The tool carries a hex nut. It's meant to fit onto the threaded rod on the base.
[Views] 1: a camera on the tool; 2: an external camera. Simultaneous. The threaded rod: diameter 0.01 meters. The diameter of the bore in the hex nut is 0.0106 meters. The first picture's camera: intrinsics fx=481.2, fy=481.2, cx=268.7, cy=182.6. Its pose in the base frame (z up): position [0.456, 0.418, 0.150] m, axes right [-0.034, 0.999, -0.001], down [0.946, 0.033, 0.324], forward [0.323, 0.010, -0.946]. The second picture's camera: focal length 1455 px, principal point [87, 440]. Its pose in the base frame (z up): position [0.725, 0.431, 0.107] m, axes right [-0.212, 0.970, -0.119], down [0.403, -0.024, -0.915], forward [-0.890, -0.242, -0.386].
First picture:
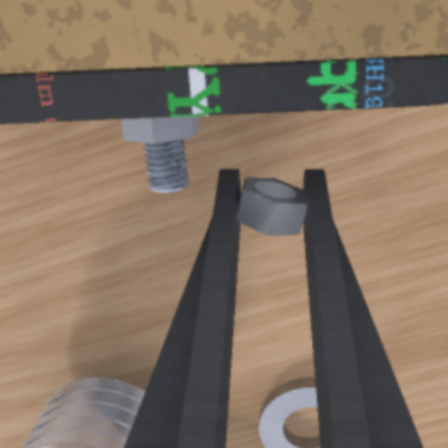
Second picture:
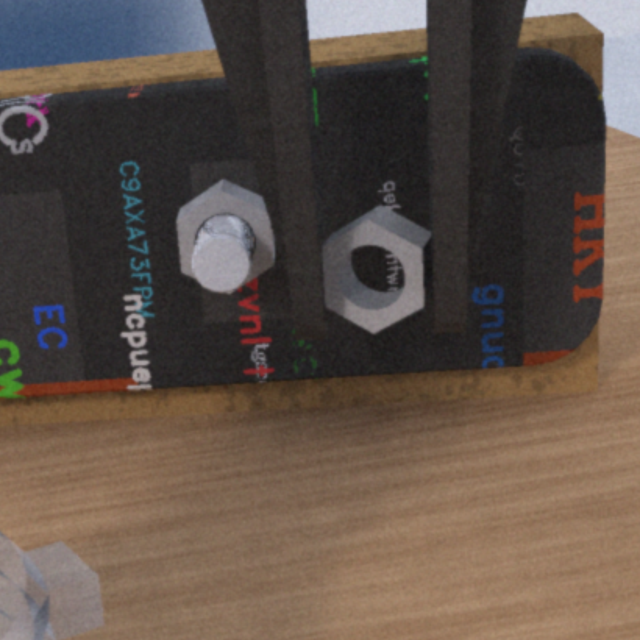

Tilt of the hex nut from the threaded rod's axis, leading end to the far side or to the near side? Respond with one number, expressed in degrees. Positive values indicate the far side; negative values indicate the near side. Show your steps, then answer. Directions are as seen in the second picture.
Leading end at [383, 260]
10 mm back along its center line: [368, 280]
If it were straight, that would be at [386, 279]
The difference has a component of 1.7 px to the far side
At about 6.23 px/mm, that's 1.7 / 6.23 = 0.3 mm
Its back end leans asin(0.3 / 10) = 2° that way, so its leading end points to the near side
=> -2
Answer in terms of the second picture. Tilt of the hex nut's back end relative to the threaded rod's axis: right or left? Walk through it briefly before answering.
Leading end at [383, 260]
10 mm back along its center line: [368, 280]
If it were straight, that would be at [386, 279]
The difference has a component of 17.5 px left
At about 6.6 px/mm, that's 17.5 / 6.6 = 2.7 mm
Its back end leans asin(2.7 / 10) = 16° that way, so its leading end points right
=> Left
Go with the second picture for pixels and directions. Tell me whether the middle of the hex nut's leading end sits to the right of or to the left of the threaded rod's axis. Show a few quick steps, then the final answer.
Leading end at [383, 260], threaded rod at [221, 265]
Gap along the axis ≈ 2.2 mm
Pushed straight on, it lands at [382, 256]
Its miss has a component of 161.6 px right
Scale that way ≈ 6.2 px/mm
Offset = 161.6 / 6.2 = 26.1 mm
=> Right
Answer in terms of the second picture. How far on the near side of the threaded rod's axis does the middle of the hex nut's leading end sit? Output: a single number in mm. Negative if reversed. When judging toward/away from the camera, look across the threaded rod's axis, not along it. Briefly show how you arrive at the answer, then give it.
The second picture: leading end at [383, 260], threaded rod at [221, 265]
The first picture: leading end at [275, 189], threaded rod at [169, 186]
Let g be the gap along the axis, d the offset away from the second picture's camera, and s the offset to the right in the second picture
s ≈ 26.1 mm
In the second picture it looks -5.1 mm out along the axis: 0.29 g + 0.94 d - 0.18 s = -5.1
In the first picture it looks 3.8 mm out along the axis: 0.95 g - 0.31 d + 0.05 s = 3.8
Solving: g = 2.3 mm, d = -1.1 mm
=> 1.1
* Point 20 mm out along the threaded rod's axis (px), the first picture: [177, 259]
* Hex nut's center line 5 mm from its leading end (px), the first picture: [271, 207]
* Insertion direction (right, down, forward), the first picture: [-0.04, -0.95, -0.32]
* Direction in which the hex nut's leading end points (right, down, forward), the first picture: [0.23, -0.92, -0.32]
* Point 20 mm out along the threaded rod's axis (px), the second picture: [214, 303]
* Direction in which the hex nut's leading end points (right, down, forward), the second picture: [0.39, -0.41, 0.82]
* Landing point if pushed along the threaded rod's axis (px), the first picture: [275, 180]
